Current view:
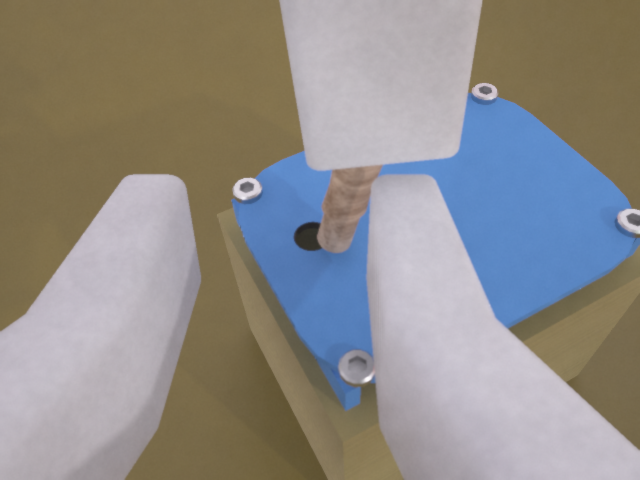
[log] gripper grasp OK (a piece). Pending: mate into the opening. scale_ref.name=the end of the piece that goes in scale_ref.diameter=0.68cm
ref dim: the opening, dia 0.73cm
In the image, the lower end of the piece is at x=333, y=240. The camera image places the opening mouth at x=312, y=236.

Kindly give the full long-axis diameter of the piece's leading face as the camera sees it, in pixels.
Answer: 34 px
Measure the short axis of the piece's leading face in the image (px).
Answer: 26 px
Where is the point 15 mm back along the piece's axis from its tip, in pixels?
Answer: x=350, y=187
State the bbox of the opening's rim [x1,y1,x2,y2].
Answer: [294, 222, 329, 250]
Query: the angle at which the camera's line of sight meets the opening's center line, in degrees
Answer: 38°
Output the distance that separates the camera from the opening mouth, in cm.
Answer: 11.5 cm
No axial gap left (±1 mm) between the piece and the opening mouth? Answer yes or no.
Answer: Yes
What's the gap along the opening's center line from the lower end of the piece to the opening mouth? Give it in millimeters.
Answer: 1 mm
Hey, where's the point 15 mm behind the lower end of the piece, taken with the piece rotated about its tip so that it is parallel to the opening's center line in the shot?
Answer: x=331, y=188
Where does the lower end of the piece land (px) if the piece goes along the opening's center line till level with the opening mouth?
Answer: x=334, y=242
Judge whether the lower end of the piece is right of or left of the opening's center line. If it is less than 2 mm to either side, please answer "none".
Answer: Right
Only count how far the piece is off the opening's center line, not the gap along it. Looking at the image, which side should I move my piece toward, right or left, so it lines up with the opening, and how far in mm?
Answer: Left, 4 mm
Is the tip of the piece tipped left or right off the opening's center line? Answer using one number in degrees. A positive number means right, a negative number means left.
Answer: -13
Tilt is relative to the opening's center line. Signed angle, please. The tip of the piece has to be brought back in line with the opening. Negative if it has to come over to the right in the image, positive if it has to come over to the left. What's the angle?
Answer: -13°
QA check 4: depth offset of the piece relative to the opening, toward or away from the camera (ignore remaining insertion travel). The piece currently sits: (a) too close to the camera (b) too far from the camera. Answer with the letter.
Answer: a
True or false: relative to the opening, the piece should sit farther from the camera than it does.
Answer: True
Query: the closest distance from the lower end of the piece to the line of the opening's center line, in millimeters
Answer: 5 mm
